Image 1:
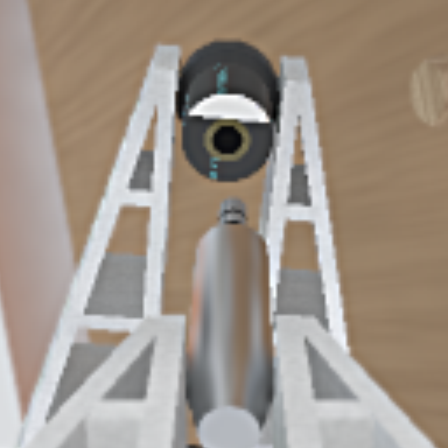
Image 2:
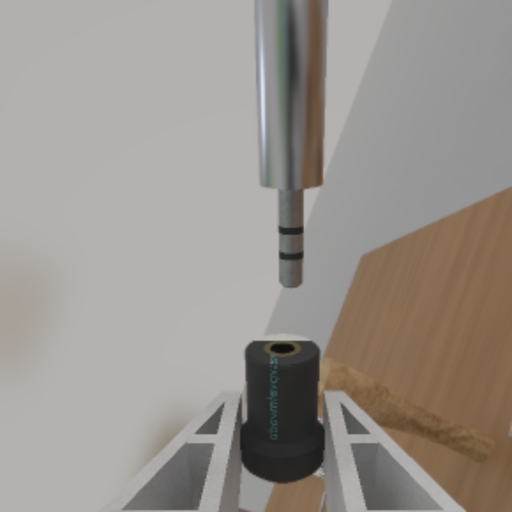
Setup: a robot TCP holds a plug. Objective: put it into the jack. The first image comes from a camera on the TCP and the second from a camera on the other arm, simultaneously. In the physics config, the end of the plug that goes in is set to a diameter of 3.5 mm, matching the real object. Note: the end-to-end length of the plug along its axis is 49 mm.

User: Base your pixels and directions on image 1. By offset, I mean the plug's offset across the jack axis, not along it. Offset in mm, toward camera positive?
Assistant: -5 mm
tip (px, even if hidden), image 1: (233, 208)
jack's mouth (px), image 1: (227, 140)
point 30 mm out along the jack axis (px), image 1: (226, 232)
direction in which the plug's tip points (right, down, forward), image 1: [0.02, -0.51, 0.86]
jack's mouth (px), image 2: (282, 348)
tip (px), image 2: (291, 285)
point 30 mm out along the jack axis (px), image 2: (282, 150)
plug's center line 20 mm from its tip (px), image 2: (291, 133)
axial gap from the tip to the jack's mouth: 12 mm
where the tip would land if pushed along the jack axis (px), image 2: (290, 360)
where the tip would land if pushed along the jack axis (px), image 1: (233, 172)

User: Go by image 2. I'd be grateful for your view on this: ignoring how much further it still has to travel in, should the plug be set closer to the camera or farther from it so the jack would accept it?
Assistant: farther

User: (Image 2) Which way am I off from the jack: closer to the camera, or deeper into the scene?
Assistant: Closer to the camera.
